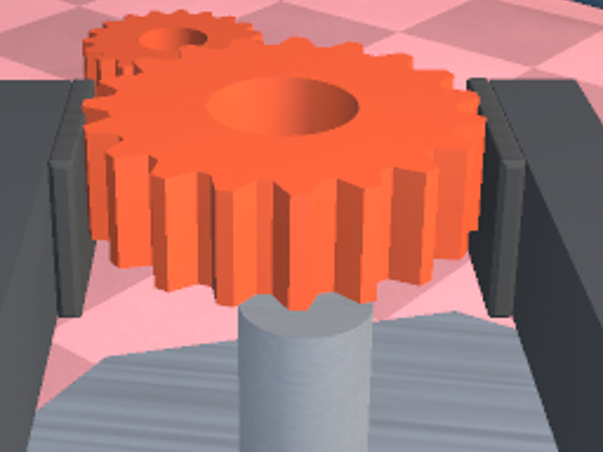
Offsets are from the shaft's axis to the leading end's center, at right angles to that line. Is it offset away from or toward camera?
Toward
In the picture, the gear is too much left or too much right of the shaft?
Too much left
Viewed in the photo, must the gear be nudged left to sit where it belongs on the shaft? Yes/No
No
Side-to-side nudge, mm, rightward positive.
2.4 mm
